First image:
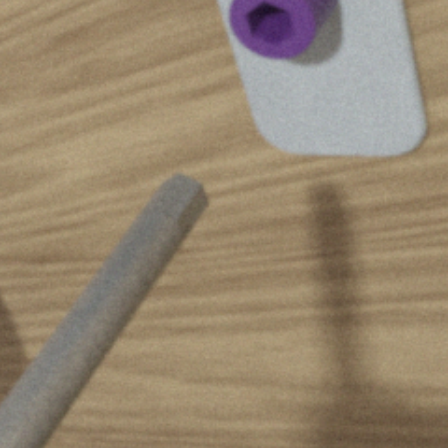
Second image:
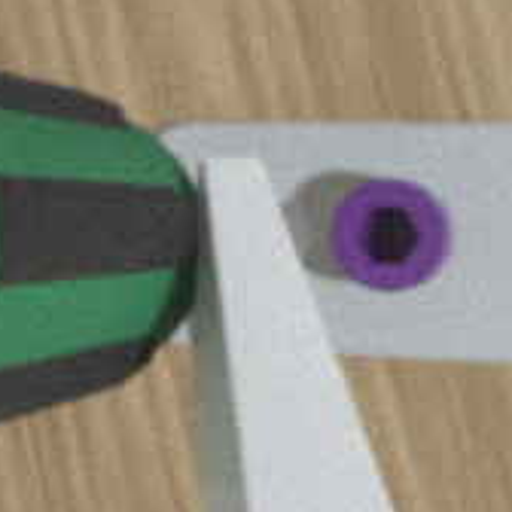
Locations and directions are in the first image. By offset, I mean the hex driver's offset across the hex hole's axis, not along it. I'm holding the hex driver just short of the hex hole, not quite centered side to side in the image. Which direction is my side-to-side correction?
Leftward.

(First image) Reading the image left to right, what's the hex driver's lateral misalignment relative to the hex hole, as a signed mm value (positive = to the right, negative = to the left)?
+5 mm

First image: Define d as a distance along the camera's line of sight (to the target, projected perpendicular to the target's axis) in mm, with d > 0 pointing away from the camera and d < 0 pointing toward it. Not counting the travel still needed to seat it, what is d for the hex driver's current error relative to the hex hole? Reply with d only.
6

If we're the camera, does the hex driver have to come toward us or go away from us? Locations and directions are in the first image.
toward us

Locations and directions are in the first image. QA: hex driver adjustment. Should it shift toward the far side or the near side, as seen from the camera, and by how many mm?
Near side, 6 mm
